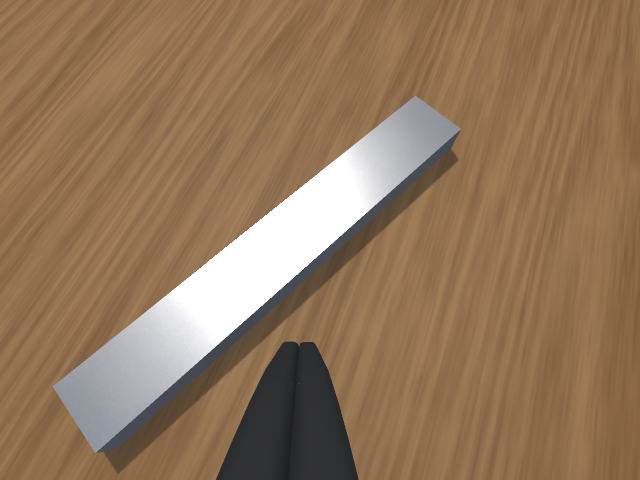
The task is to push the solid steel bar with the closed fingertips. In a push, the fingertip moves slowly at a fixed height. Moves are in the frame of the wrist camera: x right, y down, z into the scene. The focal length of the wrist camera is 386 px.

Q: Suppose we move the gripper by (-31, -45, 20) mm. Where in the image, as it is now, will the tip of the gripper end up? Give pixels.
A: (213, 215)

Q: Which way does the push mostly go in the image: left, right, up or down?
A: up

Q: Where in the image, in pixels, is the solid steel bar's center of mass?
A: (288, 245)

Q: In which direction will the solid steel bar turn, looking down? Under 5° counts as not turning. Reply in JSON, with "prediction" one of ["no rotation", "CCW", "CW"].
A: {"prediction": "CW"}

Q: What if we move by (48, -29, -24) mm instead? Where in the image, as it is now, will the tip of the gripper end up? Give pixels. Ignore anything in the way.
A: (494, 270)
